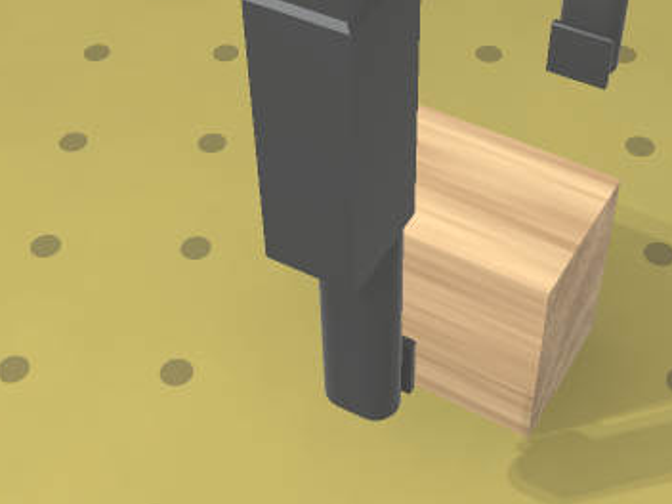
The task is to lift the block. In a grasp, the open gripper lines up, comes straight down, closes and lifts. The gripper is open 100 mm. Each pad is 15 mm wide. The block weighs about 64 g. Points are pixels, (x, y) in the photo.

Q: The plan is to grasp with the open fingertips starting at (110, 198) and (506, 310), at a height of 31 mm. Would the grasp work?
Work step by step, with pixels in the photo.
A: Way in: a finger hits the block at (530, 225).
Answer: No.
